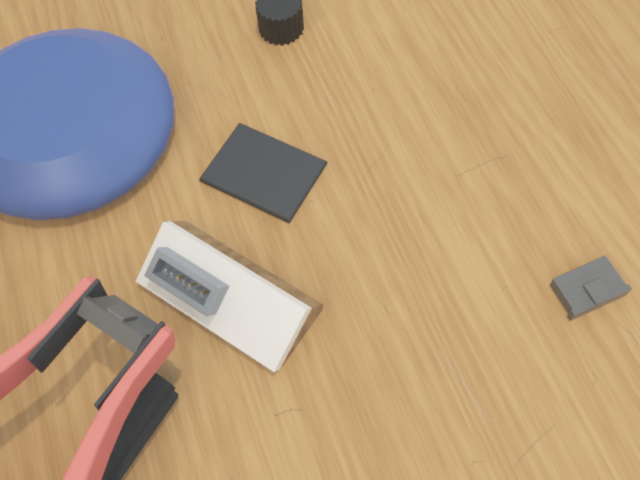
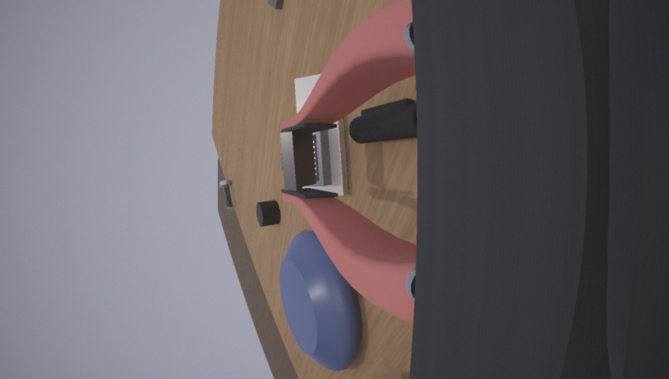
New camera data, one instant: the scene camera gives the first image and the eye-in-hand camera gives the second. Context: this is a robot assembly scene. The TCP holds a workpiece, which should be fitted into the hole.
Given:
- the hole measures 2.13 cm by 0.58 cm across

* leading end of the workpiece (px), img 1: [137, 319]
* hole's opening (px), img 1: [181, 281]
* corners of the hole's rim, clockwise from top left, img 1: [159, 257], [211, 290], [203, 306], [152, 273]
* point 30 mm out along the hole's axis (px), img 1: [126, 290]
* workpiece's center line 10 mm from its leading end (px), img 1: [117, 323]
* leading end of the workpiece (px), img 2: [309, 158]
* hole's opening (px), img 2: [312, 158]
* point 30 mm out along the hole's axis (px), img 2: [270, 164]
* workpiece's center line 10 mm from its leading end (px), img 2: [294, 160]
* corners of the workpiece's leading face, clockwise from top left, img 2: [302, 133], [312, 132], [316, 183], [306, 183]
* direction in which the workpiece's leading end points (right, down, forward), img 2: [0.51, -0.15, 0.85]
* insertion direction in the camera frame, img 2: [0.51, -0.15, 0.85]
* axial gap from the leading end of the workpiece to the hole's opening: 18.0 mm
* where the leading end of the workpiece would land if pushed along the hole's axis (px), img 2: [332, 155]
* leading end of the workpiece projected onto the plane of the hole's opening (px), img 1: [169, 311]
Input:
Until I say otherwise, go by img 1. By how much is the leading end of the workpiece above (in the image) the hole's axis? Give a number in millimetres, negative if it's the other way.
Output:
-8.8
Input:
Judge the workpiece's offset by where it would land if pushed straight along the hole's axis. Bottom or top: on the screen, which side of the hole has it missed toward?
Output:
bottom
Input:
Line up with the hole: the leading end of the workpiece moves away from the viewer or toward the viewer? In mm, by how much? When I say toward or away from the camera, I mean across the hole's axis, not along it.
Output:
6.3 mm toward
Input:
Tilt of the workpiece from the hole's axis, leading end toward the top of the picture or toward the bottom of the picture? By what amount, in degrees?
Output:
0°
